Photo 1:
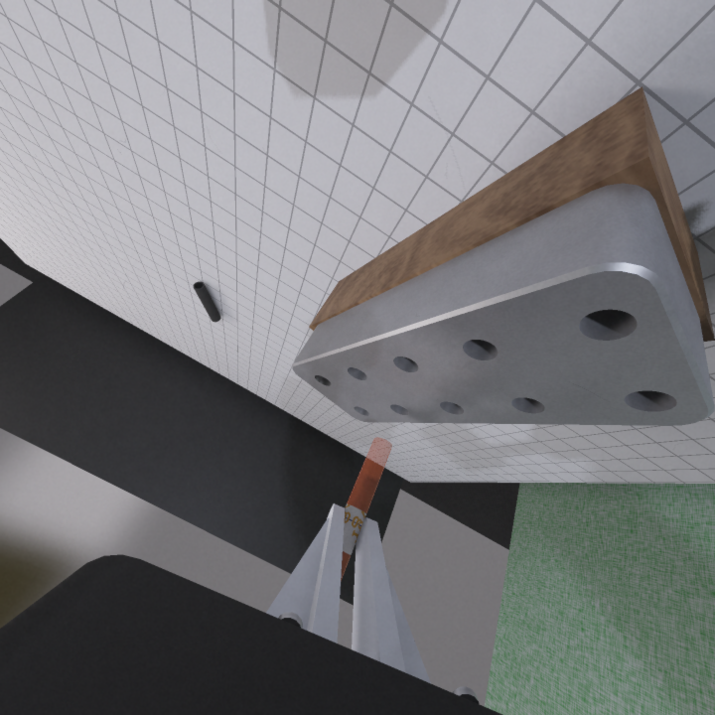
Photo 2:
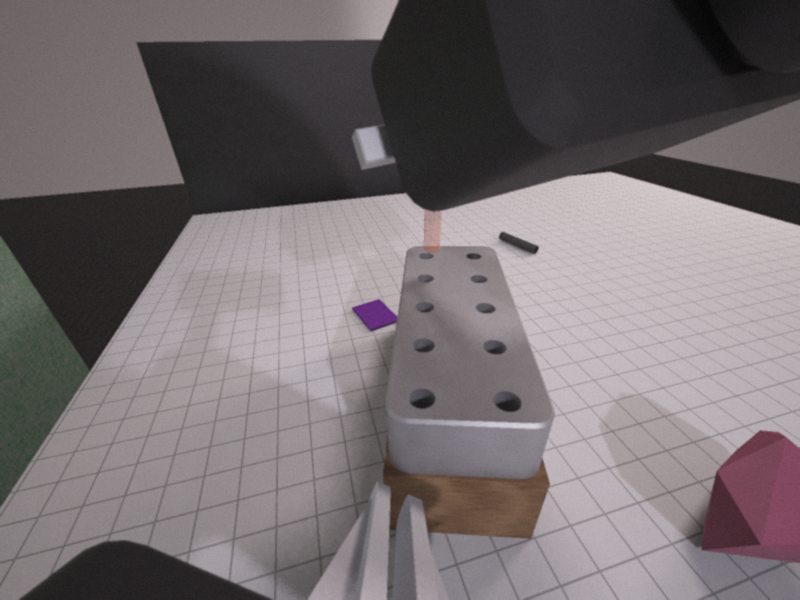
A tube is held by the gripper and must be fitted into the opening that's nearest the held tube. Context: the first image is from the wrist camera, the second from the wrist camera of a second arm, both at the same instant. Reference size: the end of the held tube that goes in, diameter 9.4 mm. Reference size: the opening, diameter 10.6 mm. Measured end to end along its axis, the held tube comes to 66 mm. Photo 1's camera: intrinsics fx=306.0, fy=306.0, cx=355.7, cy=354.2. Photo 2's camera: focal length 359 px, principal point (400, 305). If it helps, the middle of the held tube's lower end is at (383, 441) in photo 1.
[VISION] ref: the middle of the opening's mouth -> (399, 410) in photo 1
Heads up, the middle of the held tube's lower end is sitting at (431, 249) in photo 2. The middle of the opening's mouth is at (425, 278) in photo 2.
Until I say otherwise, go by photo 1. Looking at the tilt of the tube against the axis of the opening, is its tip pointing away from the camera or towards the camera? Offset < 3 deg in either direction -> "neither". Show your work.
If it were straight, the tube would be seen about 74° from end-on
It's seen about 72° from end-on
Its back end leans 74 - 72 = 2° towards the camera, so its tip points away from the camera
Answer: neither

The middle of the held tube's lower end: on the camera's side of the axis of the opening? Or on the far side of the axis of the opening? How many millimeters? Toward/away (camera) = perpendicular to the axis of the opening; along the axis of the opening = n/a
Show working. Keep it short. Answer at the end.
Photo 1: tip at (383, 441), opening at (399, 410)
Photo 2: tip at (431, 249), opening at (425, 278)
Let g be the gap along the axis, d the offset away from photo 1's camera, and s the offset to the right in photo 1
s ≈ -1.6 mm
In photo 1 it looks 17.1 mm out along the axis: 0.92 g + 0.38 d = 17.1
In photo 2 it looks 3.5 mm across the axis (right is positive): -0.63 d - 0.78 s = 3.5
Solving: g = 20.1 mm, d = -3.6 mm
Answer: 3.6 mm to the camera's side

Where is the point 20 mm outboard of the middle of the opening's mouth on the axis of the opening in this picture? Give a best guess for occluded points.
(385, 444)

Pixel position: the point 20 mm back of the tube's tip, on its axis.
(367, 481)

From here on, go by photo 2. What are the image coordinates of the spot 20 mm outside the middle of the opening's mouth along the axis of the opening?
(425, 248)

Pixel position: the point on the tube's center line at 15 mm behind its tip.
(432, 225)

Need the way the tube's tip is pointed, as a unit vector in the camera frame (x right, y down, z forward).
[0.02, 0.83, 0.56]

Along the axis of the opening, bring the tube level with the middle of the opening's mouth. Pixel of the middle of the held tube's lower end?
(431, 279)

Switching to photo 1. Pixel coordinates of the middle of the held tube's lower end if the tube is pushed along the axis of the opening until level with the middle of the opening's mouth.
(397, 406)
